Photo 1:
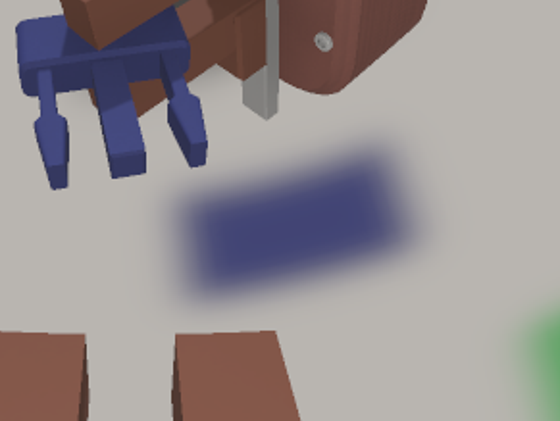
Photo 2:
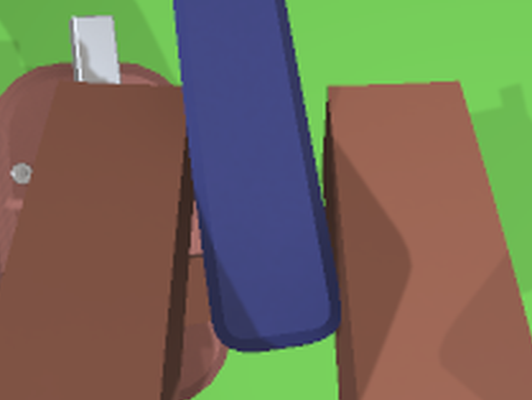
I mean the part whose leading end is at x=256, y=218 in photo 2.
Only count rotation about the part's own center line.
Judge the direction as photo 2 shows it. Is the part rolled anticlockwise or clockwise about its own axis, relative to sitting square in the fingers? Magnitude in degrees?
Anticlockwise, 8°

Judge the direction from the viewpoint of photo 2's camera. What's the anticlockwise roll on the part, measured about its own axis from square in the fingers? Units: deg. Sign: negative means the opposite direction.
8

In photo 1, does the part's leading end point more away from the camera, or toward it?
Toward
